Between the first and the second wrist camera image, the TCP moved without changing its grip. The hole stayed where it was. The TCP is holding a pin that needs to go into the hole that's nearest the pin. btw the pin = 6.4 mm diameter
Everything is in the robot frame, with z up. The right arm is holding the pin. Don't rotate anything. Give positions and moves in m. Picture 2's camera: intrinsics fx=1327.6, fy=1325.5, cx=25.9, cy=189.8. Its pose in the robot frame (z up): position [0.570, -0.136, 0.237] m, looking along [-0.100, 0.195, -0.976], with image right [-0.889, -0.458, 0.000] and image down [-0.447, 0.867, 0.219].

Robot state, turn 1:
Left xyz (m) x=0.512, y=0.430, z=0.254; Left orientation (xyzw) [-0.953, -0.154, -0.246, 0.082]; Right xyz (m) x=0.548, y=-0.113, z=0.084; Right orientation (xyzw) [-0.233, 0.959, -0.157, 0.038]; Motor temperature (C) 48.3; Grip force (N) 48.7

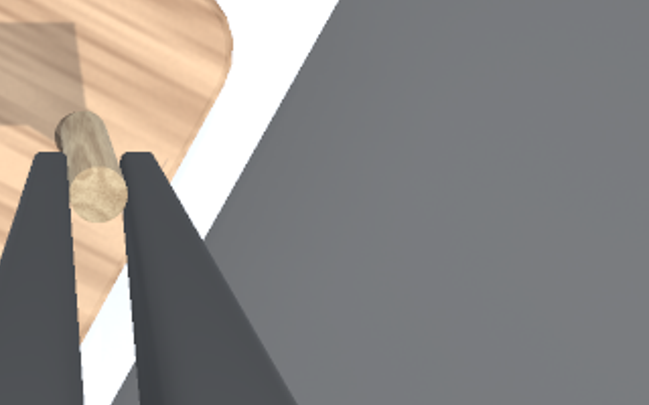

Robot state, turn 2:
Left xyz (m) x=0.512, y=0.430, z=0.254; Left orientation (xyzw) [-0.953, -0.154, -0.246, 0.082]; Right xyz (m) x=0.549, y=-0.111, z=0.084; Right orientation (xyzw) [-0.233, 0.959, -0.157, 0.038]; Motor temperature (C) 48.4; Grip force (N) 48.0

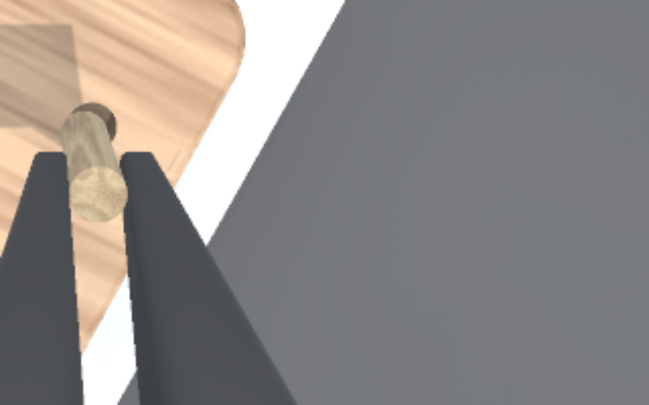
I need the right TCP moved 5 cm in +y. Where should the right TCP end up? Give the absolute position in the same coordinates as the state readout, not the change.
x=0.549, y=-0.061, z=0.084
